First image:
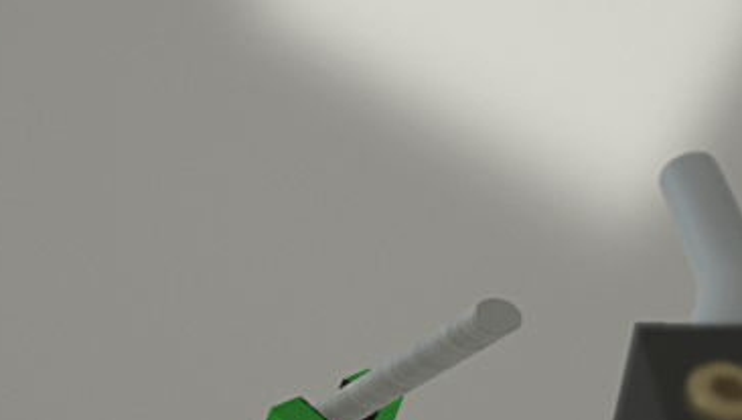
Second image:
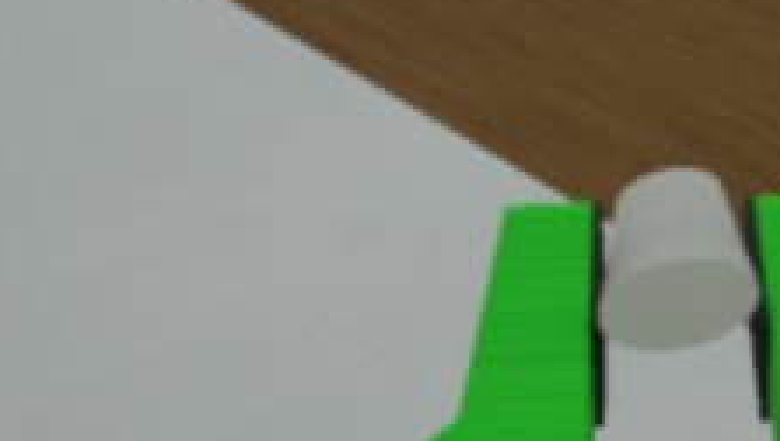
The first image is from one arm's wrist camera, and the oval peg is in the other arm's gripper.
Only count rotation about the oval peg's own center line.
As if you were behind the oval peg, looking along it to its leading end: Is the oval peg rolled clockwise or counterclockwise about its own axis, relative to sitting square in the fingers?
Counterclockwise
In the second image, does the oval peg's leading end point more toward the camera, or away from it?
Away
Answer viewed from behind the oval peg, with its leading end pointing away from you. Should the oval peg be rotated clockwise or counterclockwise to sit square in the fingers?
Clockwise
